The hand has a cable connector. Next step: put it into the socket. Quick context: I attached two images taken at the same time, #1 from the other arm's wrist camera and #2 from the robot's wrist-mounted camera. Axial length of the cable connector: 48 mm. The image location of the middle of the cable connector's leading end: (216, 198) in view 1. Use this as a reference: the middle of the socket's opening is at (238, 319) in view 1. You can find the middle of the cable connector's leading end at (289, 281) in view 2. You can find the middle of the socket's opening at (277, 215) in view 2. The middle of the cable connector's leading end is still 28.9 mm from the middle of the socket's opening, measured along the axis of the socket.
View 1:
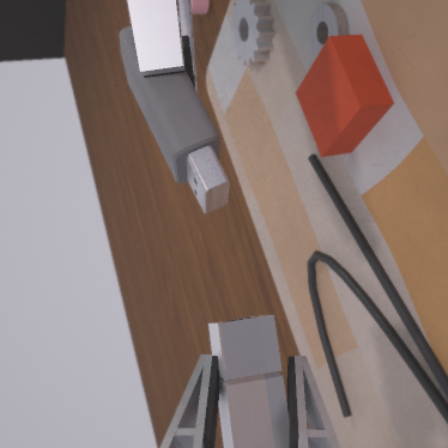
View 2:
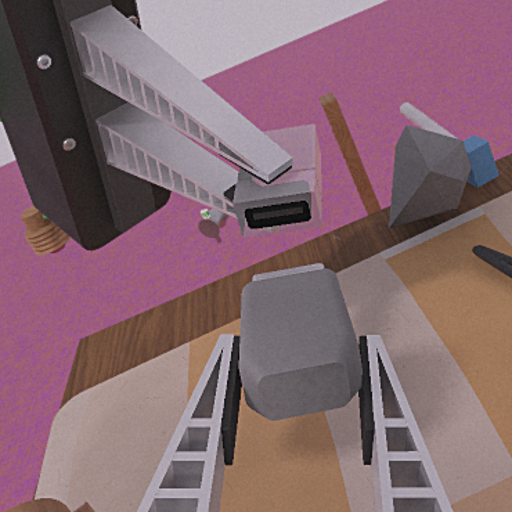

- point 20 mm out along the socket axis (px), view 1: (227, 231)
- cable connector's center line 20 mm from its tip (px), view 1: (181, 129)
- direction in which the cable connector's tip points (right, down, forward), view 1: [0.45, 0.85, -0.25]
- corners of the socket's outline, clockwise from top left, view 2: (243, 209), (307, 199), (312, 220), (249, 229)
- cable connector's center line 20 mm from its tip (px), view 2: (294, 318)
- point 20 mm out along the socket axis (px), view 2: (273, 262)
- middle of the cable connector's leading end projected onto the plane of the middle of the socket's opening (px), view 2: (293, 210)
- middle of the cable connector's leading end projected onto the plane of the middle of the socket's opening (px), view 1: (232, 320)
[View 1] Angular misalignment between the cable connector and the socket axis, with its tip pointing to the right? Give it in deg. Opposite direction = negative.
18
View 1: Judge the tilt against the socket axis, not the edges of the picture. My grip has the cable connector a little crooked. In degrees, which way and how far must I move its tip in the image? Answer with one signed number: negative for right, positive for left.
18°
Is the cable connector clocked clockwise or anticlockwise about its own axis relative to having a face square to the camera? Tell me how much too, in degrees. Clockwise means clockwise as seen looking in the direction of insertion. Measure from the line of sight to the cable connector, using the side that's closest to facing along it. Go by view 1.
anticlockwise, 9 degrees
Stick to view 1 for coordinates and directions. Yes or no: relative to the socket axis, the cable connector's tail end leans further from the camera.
yes
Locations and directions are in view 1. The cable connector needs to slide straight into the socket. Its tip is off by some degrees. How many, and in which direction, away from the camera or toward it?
6 degrees, toward the camera.
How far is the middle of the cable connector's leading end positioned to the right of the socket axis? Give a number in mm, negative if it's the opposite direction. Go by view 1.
-1.4
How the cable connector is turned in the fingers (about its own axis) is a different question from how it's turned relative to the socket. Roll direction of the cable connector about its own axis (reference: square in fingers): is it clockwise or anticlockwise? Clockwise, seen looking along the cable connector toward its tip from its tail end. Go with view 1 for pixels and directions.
anticlockwise
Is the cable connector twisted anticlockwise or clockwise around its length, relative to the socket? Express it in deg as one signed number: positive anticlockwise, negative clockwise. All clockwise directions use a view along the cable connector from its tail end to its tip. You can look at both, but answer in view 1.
-2
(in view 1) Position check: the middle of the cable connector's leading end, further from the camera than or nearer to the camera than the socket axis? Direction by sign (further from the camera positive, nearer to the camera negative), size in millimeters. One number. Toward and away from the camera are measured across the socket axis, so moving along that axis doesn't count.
4.3
